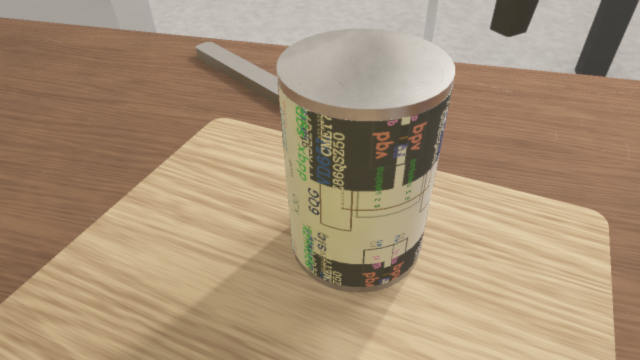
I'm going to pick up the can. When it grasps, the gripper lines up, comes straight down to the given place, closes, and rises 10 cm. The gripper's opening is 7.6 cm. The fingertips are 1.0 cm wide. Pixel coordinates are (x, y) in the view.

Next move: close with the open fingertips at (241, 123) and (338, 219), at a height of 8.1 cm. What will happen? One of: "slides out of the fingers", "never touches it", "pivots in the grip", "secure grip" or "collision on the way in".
never touches it
